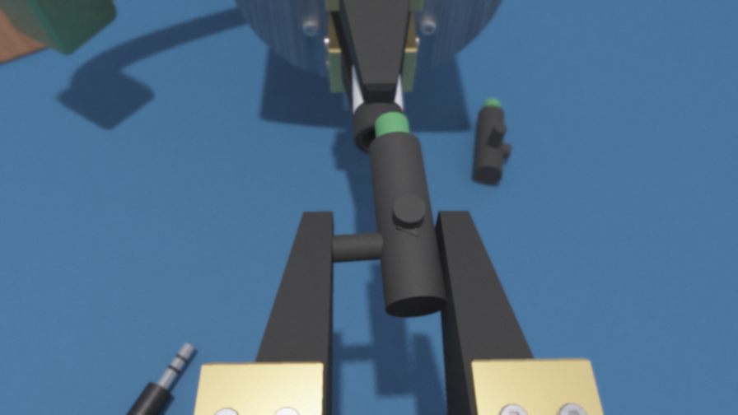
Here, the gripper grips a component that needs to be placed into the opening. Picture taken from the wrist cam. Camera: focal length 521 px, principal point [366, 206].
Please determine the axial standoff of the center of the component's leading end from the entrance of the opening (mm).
1.9

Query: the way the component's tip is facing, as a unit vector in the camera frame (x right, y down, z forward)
[-0.08, -0.86, 0.50]

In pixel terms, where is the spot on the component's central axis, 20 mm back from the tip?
[401, 200]

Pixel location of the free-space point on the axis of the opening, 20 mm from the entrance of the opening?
[383, 213]

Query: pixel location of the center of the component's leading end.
[391, 122]

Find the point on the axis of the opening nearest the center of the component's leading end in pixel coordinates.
[380, 147]

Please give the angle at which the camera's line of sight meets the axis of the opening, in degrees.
51

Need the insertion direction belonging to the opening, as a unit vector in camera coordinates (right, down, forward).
[-0.03, -0.85, 0.53]

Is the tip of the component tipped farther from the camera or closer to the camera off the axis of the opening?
closer

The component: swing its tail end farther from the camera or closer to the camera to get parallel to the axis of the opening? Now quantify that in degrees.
2° closer

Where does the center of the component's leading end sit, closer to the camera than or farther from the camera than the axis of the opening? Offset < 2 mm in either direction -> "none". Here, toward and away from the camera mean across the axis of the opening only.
closer

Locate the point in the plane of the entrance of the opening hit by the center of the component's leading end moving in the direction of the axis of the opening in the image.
[390, 116]
